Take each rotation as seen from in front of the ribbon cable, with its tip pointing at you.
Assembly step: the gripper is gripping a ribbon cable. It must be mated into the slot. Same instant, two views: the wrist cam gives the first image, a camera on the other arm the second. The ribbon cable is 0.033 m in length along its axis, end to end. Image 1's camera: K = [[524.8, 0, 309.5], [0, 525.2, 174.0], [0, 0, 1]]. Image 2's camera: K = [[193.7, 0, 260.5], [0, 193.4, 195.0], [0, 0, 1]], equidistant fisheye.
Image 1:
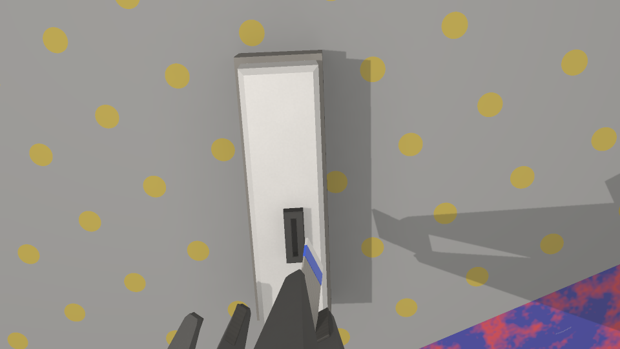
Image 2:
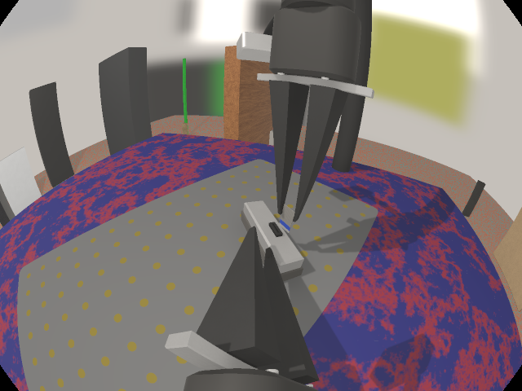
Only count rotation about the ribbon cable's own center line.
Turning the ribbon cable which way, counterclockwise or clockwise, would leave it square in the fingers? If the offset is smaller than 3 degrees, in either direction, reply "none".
Clockwise

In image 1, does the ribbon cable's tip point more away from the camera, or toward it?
Away
